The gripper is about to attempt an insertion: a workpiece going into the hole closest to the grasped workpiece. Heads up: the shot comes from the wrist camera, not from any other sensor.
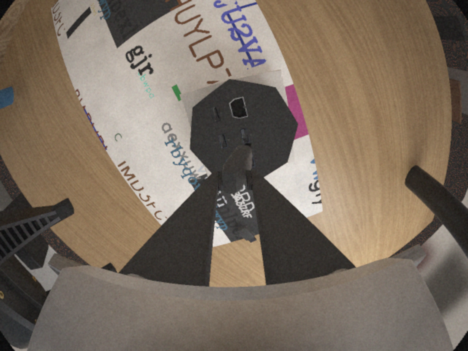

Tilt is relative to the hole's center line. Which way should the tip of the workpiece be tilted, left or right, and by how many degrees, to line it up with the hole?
Left, 19 degrees
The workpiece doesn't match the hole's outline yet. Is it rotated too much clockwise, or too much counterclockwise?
It's rotated too much clockwise.
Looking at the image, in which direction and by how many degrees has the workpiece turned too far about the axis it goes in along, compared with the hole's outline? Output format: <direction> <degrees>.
clockwise 13
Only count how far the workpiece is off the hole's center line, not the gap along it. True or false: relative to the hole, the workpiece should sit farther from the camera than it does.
False
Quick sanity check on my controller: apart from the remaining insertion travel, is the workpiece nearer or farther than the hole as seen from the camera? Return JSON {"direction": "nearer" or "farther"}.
{"direction": "farther"}
